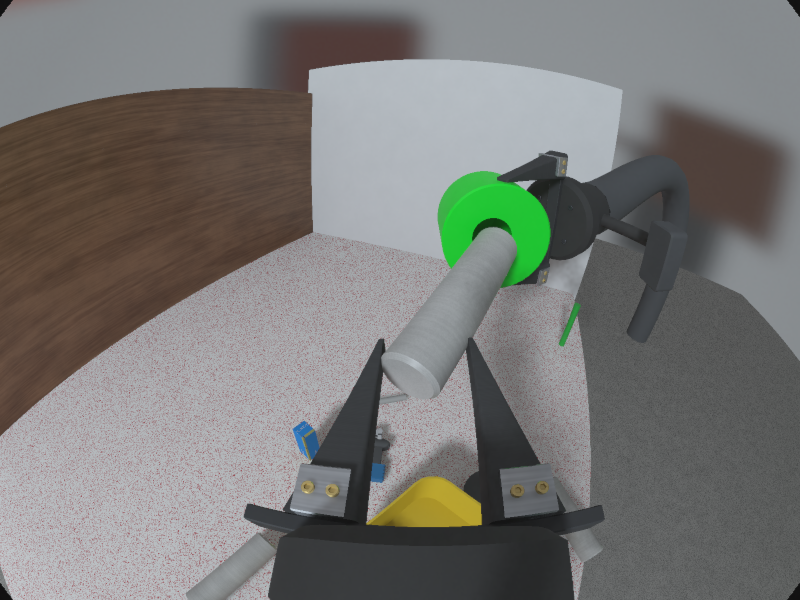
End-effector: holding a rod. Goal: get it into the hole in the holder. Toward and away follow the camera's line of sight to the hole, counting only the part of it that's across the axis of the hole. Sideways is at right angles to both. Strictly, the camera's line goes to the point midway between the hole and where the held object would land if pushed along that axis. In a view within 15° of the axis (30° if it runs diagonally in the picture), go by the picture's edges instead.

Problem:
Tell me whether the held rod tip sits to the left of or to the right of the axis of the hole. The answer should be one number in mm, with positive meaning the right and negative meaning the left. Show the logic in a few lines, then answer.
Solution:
Tip at (497, 245), hole at (492, 237)
Gap along the axis ≈ 15.5 mm
Pushed straight in, it lands at (492, 237)
Its miss has a component of 0.0 px to the left
Scale that way ≈ 1.35 px/mm
Offset = 0.0 / 1.35 = 0.0 mm
Answer: 0.0
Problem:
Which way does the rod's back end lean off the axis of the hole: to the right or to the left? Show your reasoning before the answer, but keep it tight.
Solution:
Tip at (497, 245)
50 mm back along its center line: (470, 287)
If it were straight, that would be at (516, 281)
The difference has a component of 44.5 px to the left
At about 1.79 px/mm, that's 44.5 / 1.79 = 24.9 mm
Its back end leans asin(24.9 / 50) = 30° that way, so its tip points to the right
Answer: Left
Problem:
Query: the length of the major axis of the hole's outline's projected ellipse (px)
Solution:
40 px
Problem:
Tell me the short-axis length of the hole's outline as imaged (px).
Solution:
37 px
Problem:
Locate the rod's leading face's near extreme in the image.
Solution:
(489, 229)
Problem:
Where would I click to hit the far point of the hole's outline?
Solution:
(501, 253)
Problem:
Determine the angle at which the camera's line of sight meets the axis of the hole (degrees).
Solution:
25°
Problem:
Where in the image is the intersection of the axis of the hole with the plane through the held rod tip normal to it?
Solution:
(497, 245)
